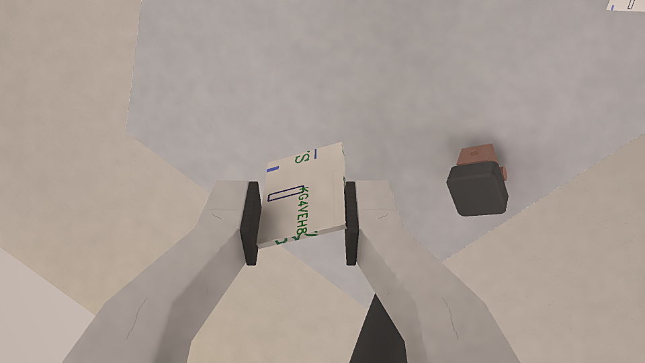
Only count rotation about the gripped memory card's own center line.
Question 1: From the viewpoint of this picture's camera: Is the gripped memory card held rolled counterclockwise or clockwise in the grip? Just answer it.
counterclockwise
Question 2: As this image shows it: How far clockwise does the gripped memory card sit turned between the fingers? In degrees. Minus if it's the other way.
-20
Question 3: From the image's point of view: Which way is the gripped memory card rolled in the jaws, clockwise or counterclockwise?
counterclockwise
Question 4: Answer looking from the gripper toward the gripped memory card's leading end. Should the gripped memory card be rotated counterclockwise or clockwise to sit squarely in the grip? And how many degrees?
clockwise, 20 degrees
